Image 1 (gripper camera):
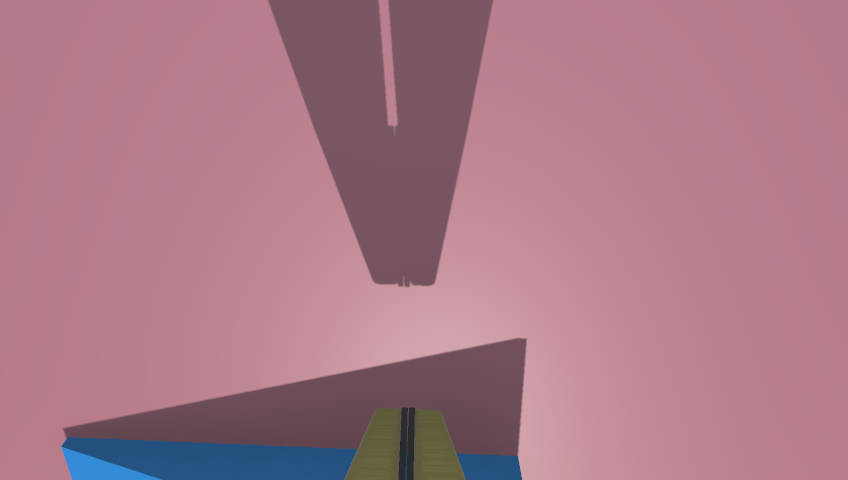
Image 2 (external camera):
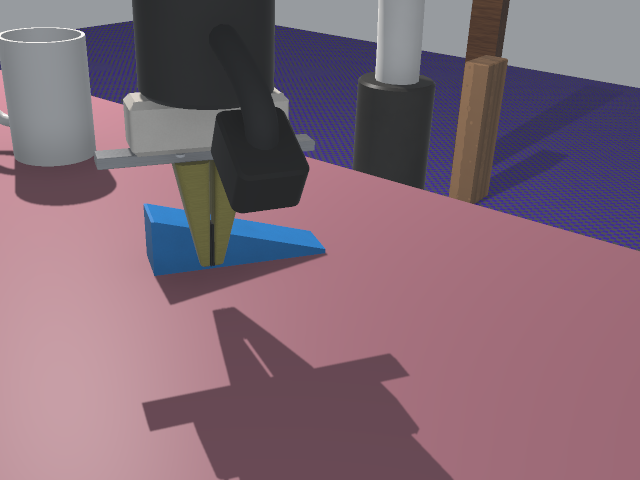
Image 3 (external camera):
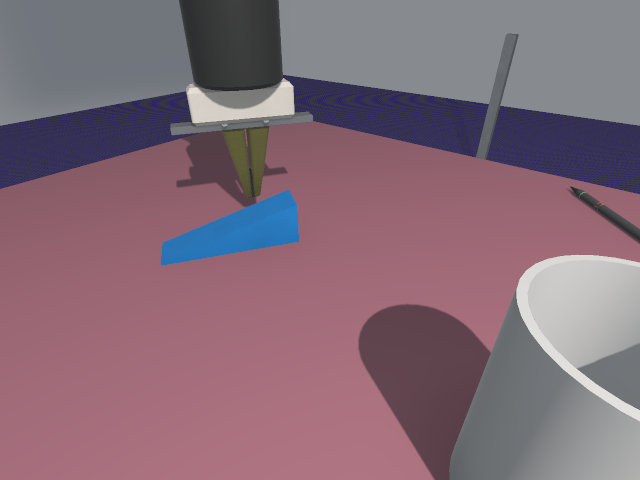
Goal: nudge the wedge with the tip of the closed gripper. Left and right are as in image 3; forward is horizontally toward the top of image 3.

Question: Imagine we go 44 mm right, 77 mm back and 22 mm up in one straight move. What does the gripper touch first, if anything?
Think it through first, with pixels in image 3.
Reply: Path of the gripper's tip: (253, 195) to (293, 215)
Height above the table: 20 mm to 42 mm
After 30 mm, a finger hits the wedge at (270, 197).
Answer: The wedge
